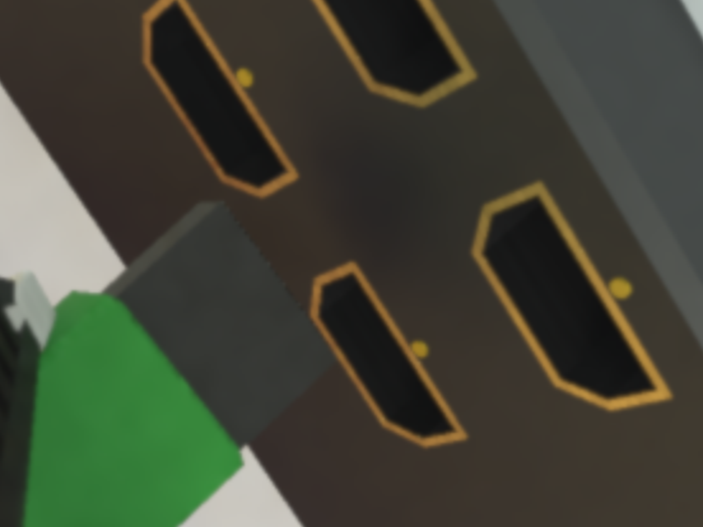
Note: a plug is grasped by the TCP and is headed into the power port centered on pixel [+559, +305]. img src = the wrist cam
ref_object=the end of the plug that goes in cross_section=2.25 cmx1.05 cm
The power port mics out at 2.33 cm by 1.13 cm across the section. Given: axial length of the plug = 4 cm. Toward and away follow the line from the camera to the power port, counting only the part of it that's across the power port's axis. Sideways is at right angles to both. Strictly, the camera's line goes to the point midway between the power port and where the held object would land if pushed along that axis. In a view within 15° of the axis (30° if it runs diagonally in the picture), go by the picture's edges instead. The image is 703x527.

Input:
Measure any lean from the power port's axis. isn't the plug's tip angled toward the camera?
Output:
yes
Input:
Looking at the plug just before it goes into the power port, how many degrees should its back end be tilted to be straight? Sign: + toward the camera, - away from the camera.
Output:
+16°
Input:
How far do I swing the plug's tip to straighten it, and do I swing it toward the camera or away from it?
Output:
16°, away from the camera
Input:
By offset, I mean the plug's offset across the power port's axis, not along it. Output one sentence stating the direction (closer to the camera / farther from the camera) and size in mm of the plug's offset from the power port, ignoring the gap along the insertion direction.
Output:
The plug is 21.3 mm farther from the camera.
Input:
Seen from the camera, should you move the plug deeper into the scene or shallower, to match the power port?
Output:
Shallower
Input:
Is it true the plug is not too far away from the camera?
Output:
No
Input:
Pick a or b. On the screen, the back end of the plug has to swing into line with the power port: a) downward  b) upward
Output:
b
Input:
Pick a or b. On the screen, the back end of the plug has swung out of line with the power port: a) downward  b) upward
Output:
a
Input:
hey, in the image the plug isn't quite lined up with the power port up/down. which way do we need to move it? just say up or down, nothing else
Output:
down
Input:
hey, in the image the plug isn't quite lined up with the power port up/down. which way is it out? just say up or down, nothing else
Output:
up
